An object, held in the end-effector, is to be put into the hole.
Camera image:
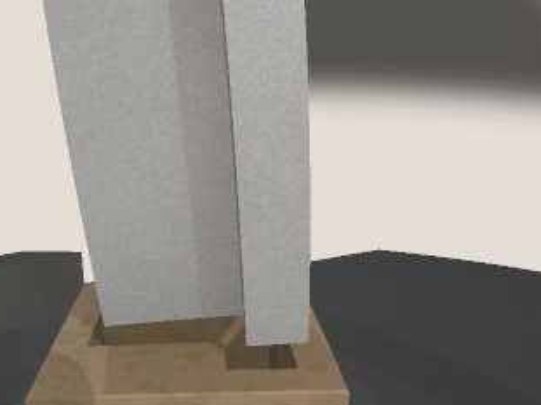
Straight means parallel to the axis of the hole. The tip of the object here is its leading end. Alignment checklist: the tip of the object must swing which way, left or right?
left
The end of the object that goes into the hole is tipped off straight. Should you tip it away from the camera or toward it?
toward
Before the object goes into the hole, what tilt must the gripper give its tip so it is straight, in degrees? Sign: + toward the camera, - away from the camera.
+6°
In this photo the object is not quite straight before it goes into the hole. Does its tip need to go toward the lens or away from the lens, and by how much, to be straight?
Toward the lens, 6°
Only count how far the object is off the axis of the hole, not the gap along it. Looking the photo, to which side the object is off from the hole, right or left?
Right
